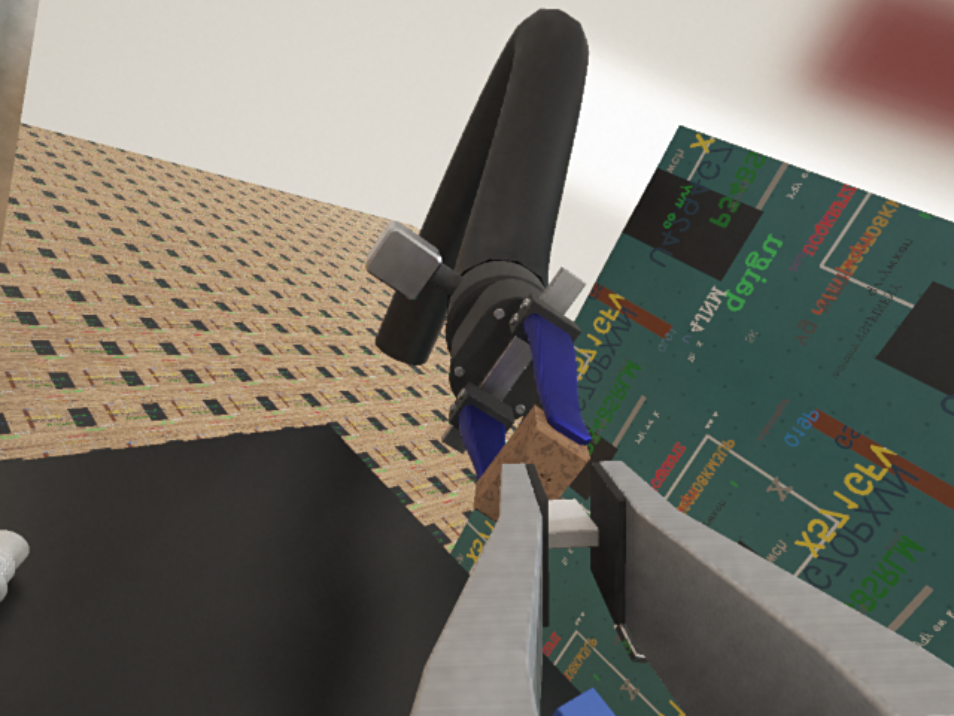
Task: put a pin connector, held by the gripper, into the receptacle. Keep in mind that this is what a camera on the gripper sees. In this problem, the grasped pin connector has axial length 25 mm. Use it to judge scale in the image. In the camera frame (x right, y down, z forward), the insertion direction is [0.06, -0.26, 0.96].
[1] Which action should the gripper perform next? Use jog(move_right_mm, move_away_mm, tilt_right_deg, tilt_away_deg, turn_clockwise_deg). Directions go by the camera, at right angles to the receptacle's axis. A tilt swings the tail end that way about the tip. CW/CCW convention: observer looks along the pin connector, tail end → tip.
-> jog(-1.5, 5.3, -9, 11, 35)
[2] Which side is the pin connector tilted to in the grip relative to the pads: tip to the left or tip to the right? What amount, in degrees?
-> left, 3°
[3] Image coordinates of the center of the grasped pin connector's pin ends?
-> (546, 499)
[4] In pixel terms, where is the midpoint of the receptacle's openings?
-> (538, 473)
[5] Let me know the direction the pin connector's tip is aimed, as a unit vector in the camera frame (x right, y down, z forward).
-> [-0.06, -0.06, 1.00]
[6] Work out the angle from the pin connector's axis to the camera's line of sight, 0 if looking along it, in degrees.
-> 20°
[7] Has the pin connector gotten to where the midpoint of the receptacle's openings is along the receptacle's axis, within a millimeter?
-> no
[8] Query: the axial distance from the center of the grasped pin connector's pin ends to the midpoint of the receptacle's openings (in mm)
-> 24 mm
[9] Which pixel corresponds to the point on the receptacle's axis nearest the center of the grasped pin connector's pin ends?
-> (542, 519)
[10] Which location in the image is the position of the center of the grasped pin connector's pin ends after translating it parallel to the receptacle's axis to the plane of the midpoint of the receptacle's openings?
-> (541, 456)
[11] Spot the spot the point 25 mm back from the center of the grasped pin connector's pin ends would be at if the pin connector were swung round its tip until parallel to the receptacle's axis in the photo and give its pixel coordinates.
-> (553, 563)
